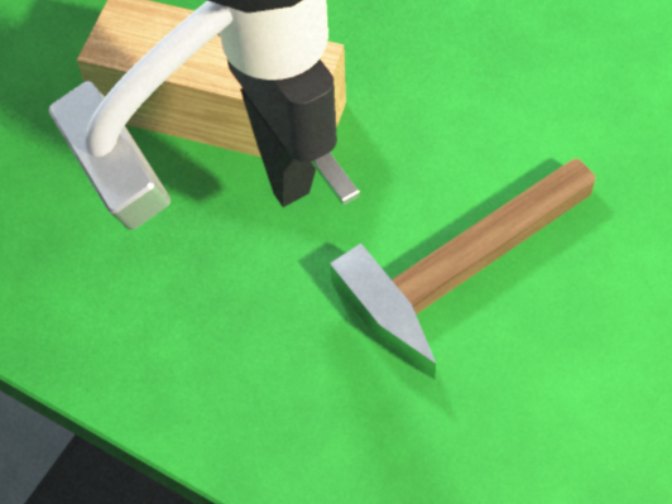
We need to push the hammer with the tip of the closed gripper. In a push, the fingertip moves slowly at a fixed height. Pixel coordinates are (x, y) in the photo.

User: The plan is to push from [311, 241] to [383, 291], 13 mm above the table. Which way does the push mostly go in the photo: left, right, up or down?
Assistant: right

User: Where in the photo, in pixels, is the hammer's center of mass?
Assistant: [392, 297]

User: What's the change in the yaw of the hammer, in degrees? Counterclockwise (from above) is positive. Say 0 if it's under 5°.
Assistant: 0
